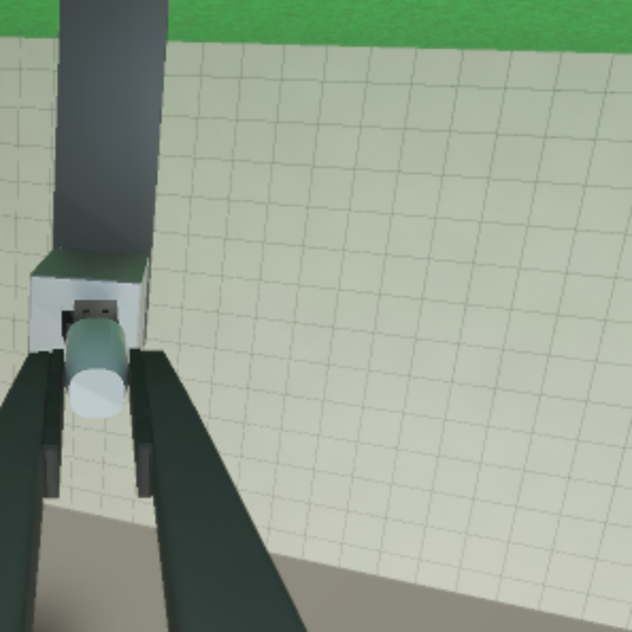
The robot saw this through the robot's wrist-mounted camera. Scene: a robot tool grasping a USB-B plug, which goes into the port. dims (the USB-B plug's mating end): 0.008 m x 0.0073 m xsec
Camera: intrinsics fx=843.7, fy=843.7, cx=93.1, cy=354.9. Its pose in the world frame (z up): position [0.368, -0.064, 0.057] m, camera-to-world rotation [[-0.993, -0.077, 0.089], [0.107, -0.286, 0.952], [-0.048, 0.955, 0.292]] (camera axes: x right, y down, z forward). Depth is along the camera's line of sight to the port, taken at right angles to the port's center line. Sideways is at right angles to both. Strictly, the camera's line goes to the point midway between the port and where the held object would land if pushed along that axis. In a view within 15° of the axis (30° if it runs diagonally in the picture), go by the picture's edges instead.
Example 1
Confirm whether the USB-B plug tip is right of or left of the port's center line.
right
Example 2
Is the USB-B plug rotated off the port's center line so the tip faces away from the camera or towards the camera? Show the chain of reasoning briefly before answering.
Tip at [95, 317]
30 mm back along its center line: [96, 391]
If it were straight, that would be at [75, 365]
The difference has a component of 16.6 px away from the camera
At about 6.07 px/mm, that's 16.6 / 6.07 = 2.7 mm
Its back end leans asin(2.7 / 30) = 5° that way, so its tip points towards the camera
Answer: towards
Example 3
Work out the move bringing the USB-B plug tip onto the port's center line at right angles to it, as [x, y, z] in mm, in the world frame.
[2.4, 0.0, 3.0]
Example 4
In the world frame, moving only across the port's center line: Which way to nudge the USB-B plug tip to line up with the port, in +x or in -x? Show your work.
Move right ≈ -1.2 mm, along [-0.94, 0.00, 0.35]
Move away from the camera ≈ 3.7 mm, along [0.35, 0.00, 0.94]
x: -1.2 × -0.94 + 3.7 × 0.35 = 2.4 mm
Answer: +x
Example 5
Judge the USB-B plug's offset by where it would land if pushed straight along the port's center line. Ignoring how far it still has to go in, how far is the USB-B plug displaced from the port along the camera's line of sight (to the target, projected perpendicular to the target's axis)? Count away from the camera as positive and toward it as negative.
-3.7 mm
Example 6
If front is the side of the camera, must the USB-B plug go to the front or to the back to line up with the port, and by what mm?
To the back, 3.7 mm.
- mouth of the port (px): [82, 331]
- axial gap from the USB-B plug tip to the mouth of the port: 0.9 mm
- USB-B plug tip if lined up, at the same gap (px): [82, 332]
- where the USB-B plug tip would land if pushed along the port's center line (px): [96, 316]
